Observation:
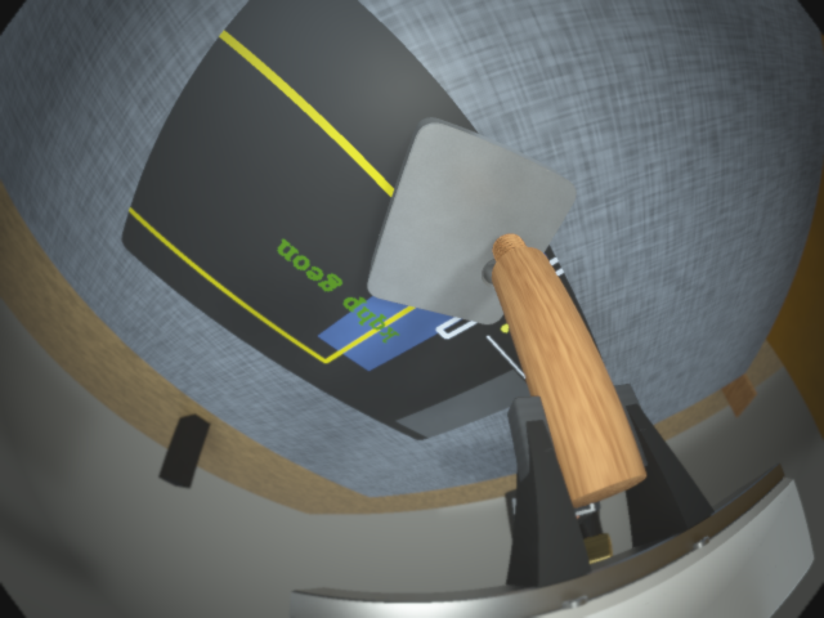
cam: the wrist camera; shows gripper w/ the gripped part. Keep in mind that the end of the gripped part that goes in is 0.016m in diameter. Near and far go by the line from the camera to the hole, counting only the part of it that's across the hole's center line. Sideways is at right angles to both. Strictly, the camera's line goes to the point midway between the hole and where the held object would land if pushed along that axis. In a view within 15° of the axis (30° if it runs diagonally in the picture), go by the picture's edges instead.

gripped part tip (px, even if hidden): (508, 247)
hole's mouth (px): (499, 273)
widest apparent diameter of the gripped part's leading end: 31 px
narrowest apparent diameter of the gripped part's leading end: 26 px
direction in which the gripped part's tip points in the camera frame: [-0.01, -0.66, 0.75]
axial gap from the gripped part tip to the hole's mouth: 2.3 mm
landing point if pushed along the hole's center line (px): (506, 245)
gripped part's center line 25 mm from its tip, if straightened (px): (524, 279)

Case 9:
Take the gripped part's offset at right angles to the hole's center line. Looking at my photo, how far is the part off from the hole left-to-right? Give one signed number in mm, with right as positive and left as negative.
+8.8 mm

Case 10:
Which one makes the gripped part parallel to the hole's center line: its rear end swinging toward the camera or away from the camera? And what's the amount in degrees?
0°

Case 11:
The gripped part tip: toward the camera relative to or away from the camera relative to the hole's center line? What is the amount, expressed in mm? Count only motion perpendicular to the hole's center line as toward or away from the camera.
13.4 mm toward
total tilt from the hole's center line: 0°
